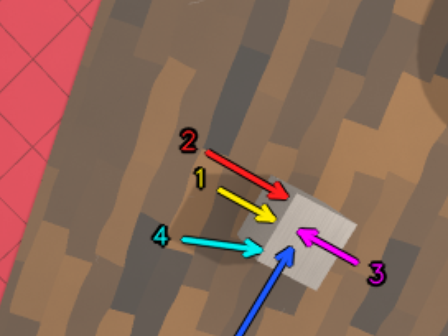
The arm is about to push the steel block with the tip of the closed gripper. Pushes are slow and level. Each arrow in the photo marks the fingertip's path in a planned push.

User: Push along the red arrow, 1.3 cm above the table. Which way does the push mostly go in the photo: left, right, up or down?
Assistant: right

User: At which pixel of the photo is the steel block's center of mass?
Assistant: (292, 230)

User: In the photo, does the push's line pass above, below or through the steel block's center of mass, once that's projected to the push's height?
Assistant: Above it

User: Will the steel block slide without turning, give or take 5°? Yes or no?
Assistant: No
